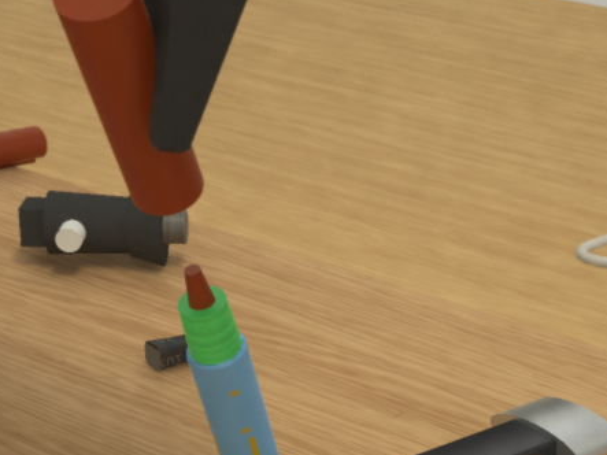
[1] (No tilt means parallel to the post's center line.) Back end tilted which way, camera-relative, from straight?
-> Toward the camera.
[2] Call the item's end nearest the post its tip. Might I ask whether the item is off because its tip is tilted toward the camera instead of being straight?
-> No
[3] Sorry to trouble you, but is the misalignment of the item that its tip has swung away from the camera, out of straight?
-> Yes
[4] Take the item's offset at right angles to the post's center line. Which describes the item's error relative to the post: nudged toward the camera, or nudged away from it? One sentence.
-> It's nudged toward the camera.
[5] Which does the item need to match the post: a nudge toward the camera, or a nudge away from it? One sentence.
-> It needs a nudge away from the camera.
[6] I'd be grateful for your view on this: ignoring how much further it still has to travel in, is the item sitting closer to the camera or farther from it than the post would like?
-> closer
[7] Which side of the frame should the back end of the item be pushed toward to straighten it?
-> Right
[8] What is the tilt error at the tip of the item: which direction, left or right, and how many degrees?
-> Right, 2°
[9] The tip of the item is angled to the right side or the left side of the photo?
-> It is angled to the right side.
